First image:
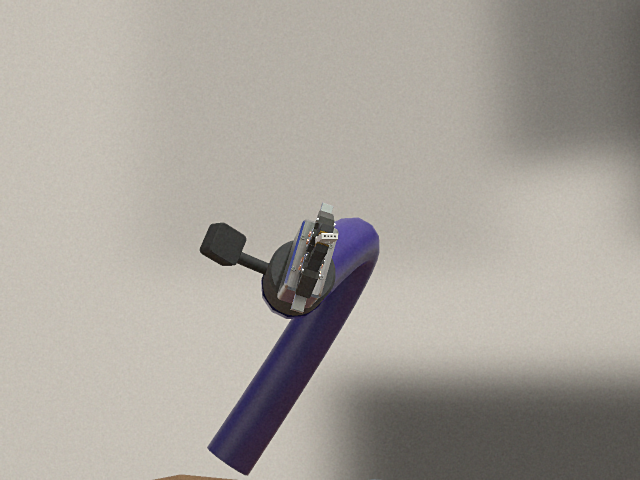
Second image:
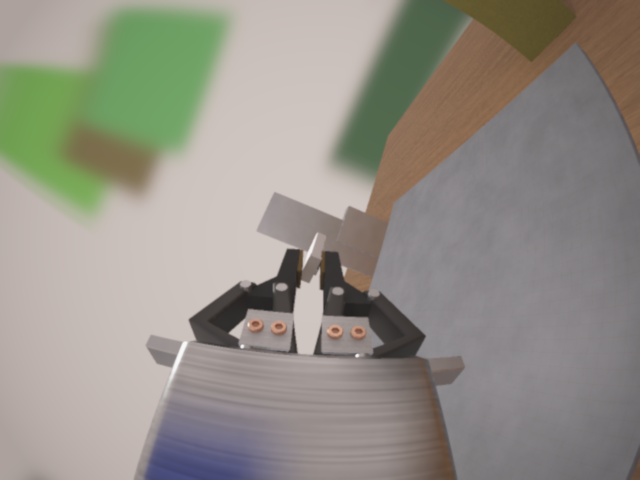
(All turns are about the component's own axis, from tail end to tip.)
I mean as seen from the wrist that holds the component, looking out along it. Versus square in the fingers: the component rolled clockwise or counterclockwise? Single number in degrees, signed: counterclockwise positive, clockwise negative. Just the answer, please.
-18

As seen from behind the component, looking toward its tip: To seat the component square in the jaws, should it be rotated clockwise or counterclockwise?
Counterclockwise

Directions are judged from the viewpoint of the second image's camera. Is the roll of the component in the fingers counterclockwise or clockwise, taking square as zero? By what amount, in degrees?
18° clockwise

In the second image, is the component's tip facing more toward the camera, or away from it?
Away
